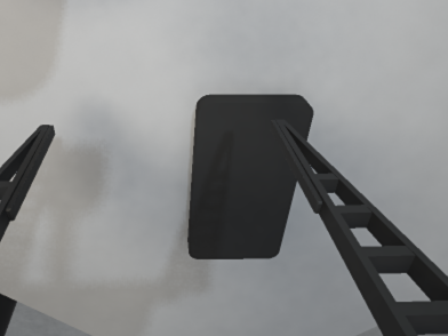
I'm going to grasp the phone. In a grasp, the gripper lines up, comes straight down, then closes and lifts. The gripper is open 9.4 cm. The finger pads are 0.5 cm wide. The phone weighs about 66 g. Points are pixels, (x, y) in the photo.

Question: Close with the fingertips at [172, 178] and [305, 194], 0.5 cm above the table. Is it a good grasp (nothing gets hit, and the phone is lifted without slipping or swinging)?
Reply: Yes.
